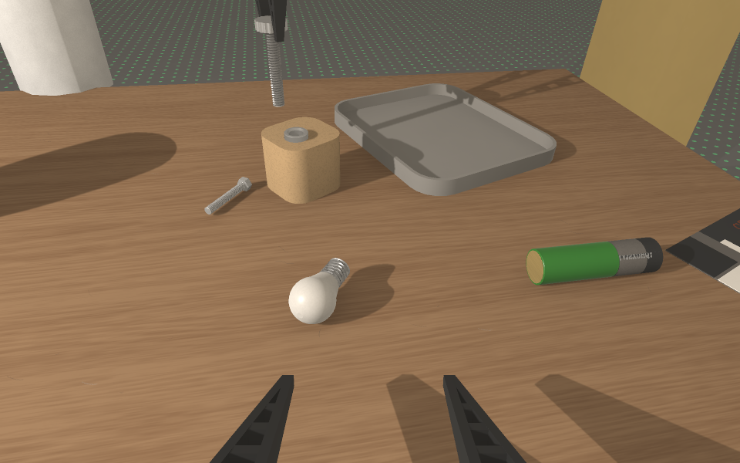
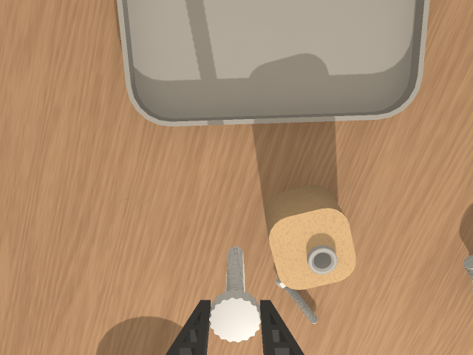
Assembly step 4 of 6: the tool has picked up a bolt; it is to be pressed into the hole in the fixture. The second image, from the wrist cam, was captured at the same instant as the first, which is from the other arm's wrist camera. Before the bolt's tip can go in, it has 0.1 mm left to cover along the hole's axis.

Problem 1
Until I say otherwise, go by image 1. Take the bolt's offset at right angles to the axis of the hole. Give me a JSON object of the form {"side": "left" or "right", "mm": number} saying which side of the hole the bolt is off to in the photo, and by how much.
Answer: {"side": "left", "mm": 9.2}
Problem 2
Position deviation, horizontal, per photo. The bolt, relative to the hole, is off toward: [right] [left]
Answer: Left
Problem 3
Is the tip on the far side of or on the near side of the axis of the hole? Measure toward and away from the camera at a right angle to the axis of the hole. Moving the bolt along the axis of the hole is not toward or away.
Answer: far side
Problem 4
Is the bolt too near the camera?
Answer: No
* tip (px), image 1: (278, 104)
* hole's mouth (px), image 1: (296, 131)
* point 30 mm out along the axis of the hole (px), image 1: (292, 81)
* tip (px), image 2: (235, 253)
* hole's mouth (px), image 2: (322, 261)
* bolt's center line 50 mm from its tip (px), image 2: (235, 315)
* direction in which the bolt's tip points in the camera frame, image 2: [0.00, -0.29, 0.96]
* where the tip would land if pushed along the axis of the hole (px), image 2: (235, 253)
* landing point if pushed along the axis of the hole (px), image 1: (278, 105)
